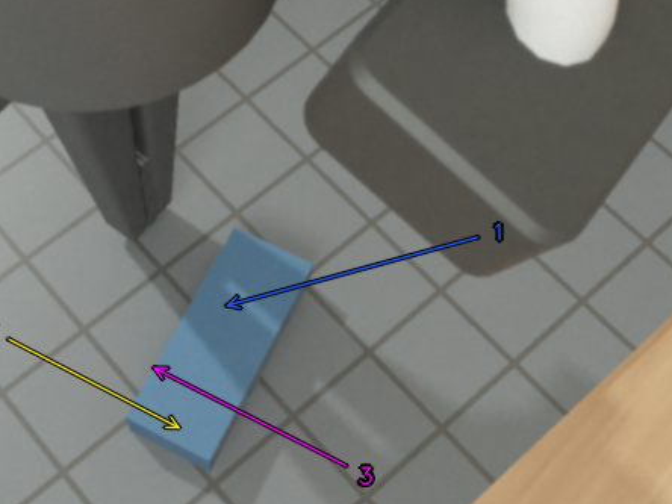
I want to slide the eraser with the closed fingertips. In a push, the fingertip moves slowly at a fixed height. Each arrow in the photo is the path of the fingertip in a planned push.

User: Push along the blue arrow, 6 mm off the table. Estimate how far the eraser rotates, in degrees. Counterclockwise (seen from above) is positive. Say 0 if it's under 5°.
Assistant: 38
